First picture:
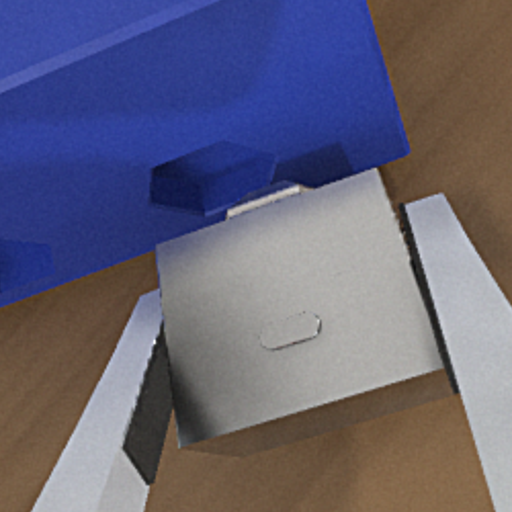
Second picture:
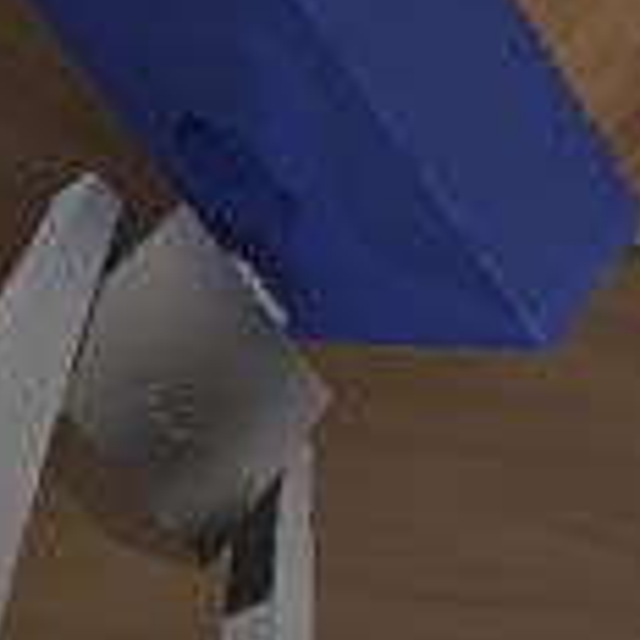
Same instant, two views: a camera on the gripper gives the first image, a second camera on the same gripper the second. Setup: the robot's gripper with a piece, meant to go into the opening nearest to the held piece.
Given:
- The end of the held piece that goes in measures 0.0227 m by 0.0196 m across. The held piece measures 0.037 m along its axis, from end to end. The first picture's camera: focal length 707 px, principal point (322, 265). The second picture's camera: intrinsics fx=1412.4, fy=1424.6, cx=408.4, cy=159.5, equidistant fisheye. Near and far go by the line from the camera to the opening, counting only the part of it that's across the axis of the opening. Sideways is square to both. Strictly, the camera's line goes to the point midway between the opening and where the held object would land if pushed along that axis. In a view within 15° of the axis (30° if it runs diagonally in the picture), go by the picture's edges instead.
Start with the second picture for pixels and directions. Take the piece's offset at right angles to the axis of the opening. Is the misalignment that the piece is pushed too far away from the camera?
Yes
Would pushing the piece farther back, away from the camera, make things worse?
Yes
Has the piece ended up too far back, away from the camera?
Yes
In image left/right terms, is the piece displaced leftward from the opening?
No
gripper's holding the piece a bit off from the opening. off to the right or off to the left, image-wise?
to the right
